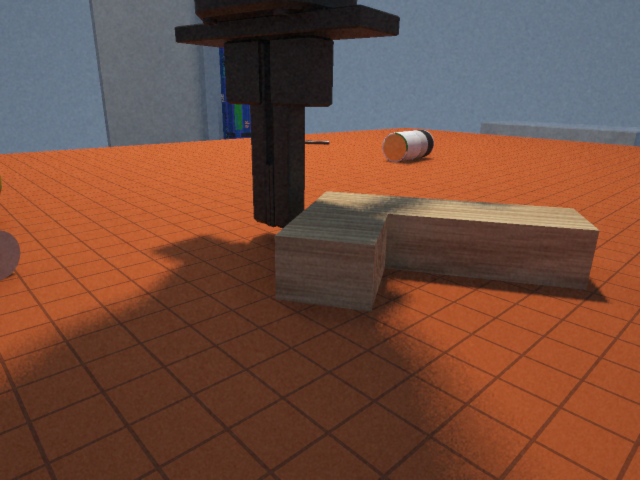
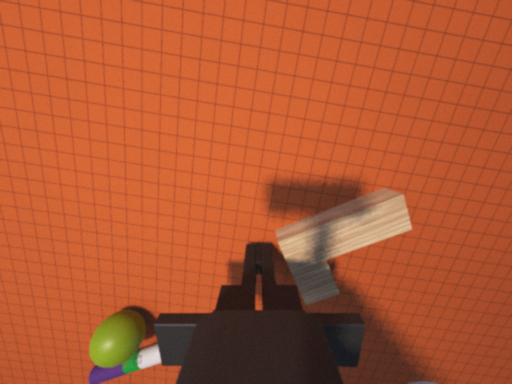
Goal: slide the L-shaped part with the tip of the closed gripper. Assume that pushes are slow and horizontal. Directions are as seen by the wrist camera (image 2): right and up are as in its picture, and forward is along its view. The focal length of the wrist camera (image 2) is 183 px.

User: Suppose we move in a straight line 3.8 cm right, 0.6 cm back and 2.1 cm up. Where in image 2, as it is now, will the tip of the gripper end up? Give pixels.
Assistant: (305, 224)

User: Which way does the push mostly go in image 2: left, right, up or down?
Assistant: right

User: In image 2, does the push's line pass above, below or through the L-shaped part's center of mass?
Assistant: Above it

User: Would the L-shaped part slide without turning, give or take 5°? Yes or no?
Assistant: No
